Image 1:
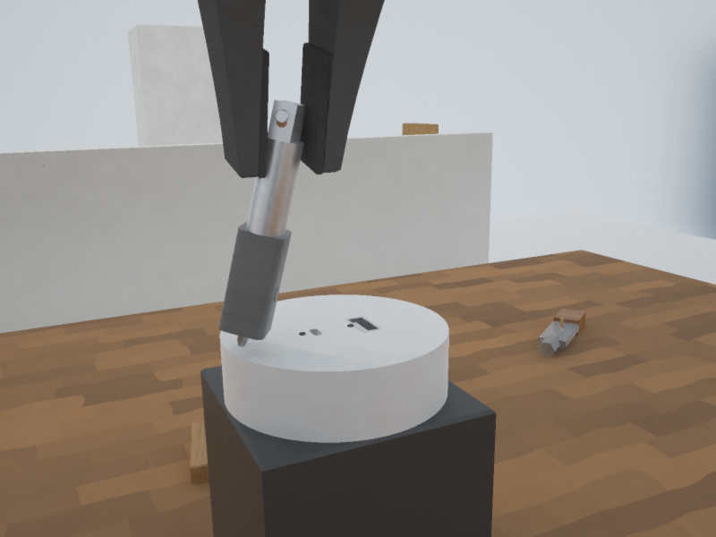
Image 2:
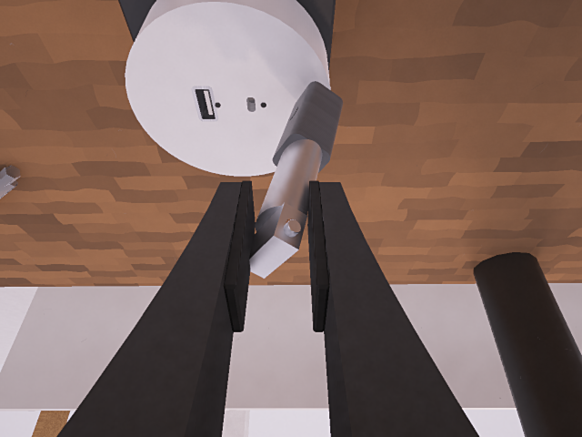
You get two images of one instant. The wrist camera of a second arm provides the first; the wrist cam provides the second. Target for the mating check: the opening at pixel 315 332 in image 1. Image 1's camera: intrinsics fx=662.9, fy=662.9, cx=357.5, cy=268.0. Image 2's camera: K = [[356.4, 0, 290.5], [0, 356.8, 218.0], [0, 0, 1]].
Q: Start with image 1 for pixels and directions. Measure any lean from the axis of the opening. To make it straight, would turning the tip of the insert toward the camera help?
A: Yes

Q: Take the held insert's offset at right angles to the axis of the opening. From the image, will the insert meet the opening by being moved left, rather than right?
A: No

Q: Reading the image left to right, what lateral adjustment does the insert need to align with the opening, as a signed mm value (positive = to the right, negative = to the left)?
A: +21.3 mm

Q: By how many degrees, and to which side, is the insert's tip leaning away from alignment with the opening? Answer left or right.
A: 14 degrees, left

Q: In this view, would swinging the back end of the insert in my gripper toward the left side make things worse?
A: No

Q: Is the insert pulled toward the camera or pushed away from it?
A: pulled

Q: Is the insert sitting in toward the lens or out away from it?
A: in

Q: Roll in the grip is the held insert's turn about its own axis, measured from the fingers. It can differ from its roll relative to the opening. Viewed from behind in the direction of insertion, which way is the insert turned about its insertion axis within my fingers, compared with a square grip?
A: Clockwise

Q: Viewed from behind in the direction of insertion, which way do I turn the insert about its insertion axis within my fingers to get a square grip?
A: Anticlockwise

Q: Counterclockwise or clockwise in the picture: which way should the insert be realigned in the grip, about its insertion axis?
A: counterclockwise

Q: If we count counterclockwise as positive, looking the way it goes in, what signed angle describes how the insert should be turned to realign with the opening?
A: 31°

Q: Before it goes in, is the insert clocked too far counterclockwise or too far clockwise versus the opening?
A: clockwise
